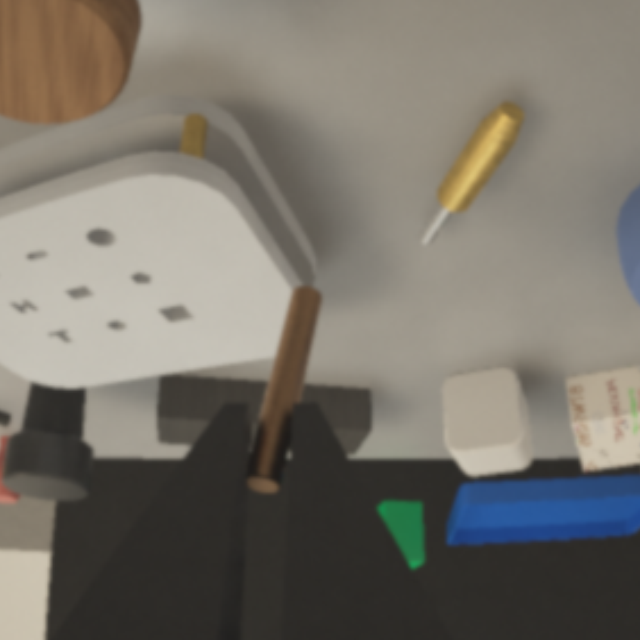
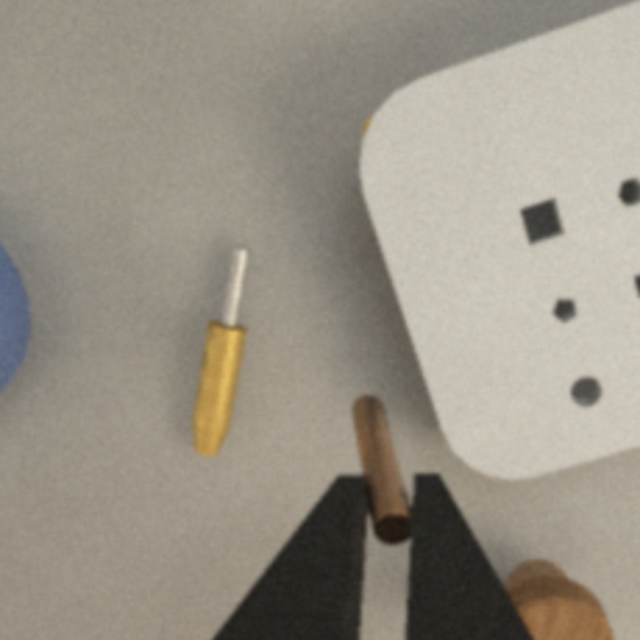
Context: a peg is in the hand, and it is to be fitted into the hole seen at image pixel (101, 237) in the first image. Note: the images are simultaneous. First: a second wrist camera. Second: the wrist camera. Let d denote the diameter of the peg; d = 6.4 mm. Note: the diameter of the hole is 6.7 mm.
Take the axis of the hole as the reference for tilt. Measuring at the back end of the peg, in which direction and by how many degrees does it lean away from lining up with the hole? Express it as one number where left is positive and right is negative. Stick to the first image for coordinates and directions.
+12°

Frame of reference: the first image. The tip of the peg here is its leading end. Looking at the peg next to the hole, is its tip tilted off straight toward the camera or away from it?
Its tip is tilted off away from the camera.

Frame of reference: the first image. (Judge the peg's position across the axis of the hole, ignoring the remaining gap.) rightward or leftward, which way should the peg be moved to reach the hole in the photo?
leftward
